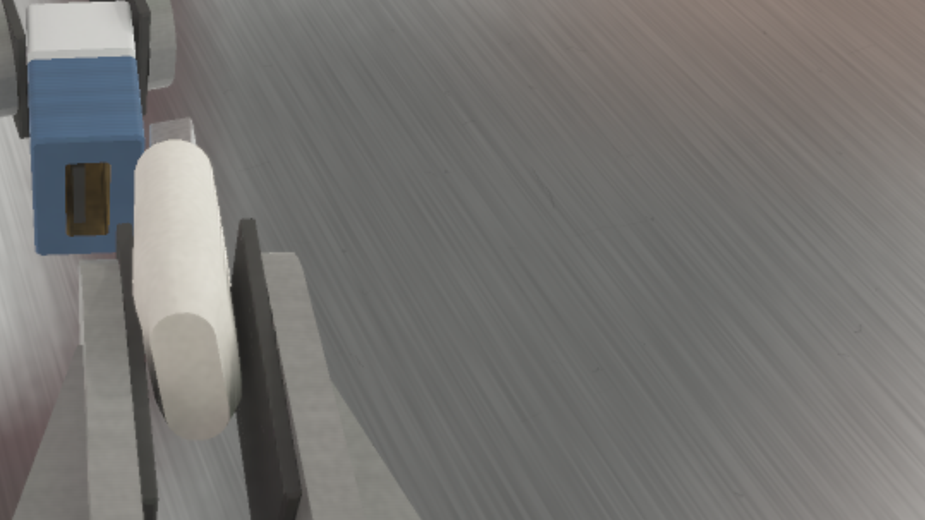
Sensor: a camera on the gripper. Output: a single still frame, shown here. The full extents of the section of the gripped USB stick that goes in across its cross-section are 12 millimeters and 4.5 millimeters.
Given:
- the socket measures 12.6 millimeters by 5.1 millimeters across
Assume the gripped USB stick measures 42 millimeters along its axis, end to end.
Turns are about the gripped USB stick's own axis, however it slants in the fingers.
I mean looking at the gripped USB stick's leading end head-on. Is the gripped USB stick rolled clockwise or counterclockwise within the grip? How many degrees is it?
10 degrees clockwise
